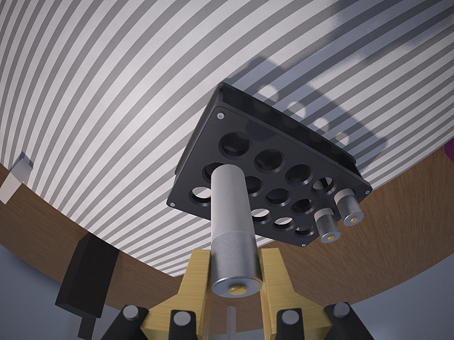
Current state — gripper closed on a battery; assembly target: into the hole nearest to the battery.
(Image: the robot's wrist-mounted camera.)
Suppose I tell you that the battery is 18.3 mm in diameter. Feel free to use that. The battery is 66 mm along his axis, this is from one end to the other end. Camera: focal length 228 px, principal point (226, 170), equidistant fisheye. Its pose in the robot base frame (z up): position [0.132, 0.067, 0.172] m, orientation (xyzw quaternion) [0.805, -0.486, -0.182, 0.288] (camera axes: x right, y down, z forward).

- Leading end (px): (227, 177)
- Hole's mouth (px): (235, 146)
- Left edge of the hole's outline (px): (221, 146)
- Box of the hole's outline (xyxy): [221, 134, 249, 157]
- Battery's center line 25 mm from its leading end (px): (230, 209)
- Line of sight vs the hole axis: 34 degrees
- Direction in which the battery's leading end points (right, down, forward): [-0.05, -0.57, 0.82]
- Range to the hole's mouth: 14.9 cm
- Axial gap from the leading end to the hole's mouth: 30.6 mm
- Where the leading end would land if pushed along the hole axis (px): (228, 146)
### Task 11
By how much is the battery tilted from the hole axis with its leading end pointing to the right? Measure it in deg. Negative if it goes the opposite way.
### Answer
-4
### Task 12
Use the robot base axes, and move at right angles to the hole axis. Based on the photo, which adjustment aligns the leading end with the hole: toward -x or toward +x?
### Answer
+x
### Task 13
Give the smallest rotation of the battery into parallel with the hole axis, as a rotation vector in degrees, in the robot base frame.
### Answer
[-1, -6, 0]
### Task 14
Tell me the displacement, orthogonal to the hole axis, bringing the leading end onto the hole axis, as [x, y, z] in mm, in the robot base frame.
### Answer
[2.4, -4.2, 0.0]
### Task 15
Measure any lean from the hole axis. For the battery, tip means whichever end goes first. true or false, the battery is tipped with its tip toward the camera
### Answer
false
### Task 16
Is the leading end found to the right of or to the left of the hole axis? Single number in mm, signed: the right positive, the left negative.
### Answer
-4.8
